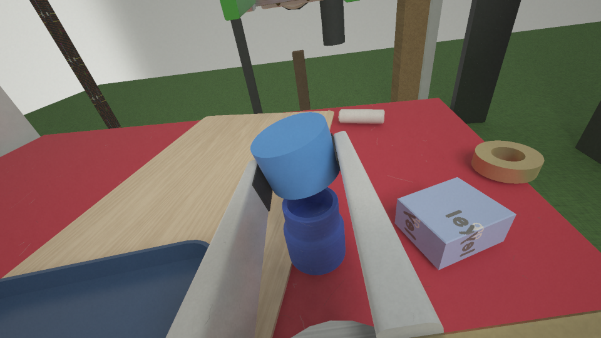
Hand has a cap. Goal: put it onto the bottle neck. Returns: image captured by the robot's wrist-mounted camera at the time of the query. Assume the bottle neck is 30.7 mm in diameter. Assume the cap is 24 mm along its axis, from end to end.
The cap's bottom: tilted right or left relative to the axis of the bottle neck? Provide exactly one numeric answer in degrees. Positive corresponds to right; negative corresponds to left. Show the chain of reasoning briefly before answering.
Bottom at x=305, y=173
20 mm back along its center line: x=290, y=140
If it were straight, that would be at x=300, y=138
The difference has a component of 9.7 px left
At about 2.18 px/mm, that's 9.7 / 2.18 = 4.4 mm
Its rear end leans asin(4.4 / 20) = 13° that way, so its bottom points right
So: 13

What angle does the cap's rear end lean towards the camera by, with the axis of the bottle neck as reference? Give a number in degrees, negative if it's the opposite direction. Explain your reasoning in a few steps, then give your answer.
Bottom at x=305, y=173
20 mm back along its center line: x=290, y=140
If it were straight, that would be at x=300, y=138
The difference has a component of 0.1 px towards the camera
At about 1.0 px/mm, that's 0.1 / 1.0 = 0.1 mm
Its rear end leans asin(0.1 / 20) = 0° that way
So: 0

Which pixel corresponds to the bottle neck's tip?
x=309, y=200

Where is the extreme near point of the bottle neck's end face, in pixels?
x=312, y=220

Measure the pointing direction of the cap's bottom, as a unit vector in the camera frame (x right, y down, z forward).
[0.35, 0.76, 0.54]

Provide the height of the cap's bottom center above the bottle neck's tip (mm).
18.0 mm

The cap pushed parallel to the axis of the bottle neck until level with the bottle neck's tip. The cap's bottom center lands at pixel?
x=309, y=200
